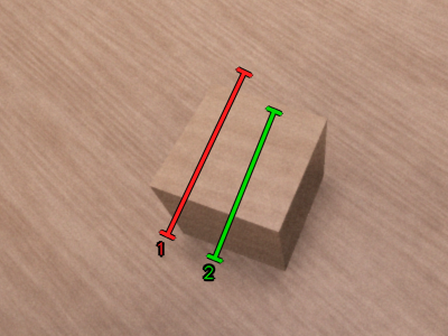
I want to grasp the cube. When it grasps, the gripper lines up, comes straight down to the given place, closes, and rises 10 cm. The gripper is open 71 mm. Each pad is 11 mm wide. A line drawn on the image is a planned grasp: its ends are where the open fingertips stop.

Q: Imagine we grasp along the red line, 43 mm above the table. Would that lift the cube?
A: Yes.
